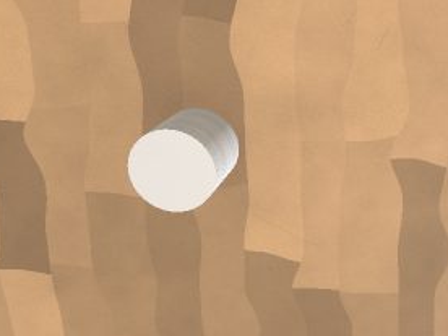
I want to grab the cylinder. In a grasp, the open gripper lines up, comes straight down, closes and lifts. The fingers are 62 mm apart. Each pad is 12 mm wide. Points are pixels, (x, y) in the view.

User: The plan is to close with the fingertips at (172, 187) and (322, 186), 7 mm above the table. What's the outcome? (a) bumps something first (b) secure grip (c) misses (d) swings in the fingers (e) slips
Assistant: a
